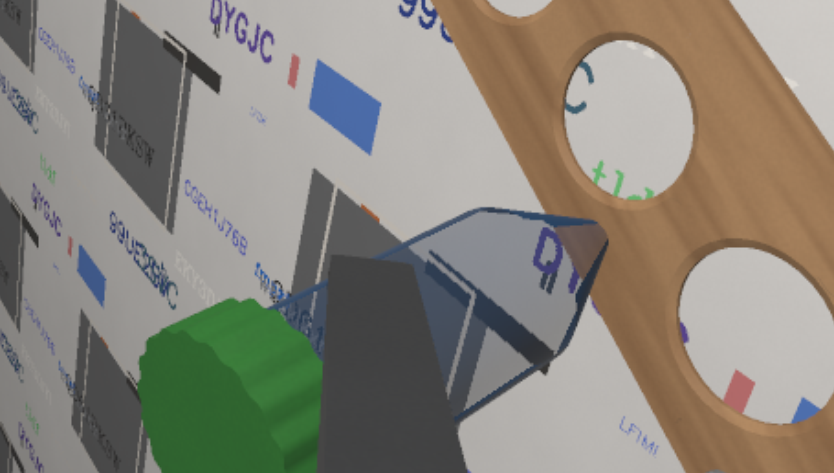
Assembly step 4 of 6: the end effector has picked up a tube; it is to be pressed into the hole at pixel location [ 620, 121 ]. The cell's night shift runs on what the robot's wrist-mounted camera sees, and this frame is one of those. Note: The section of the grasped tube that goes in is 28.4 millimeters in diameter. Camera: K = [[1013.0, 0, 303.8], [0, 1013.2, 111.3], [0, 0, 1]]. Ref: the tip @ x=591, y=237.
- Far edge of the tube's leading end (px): x=576, y=239
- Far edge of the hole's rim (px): x=561, y=136
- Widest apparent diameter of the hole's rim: 161 px
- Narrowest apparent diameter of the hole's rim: 130 px
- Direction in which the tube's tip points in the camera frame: [0.75, -0.25, 0.61]
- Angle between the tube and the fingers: 46 degrees
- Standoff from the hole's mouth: 2.3 mm
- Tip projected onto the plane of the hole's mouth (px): x=599, y=235
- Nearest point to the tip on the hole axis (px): x=611, y=122
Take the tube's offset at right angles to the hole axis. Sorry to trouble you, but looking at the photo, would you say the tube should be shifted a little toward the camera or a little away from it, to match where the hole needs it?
toward
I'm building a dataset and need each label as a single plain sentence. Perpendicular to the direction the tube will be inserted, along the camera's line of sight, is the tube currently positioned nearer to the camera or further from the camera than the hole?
It is positioned further from the camera.
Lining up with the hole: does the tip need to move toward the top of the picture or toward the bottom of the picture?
Up
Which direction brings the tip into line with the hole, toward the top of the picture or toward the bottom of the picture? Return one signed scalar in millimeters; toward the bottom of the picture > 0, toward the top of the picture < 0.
-19.7
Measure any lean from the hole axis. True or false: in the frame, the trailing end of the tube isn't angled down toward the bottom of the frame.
False
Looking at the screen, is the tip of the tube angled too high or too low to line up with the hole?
Too high
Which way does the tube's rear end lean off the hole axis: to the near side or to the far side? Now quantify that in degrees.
4 degrees to the near side
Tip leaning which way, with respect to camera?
Away from the camera.
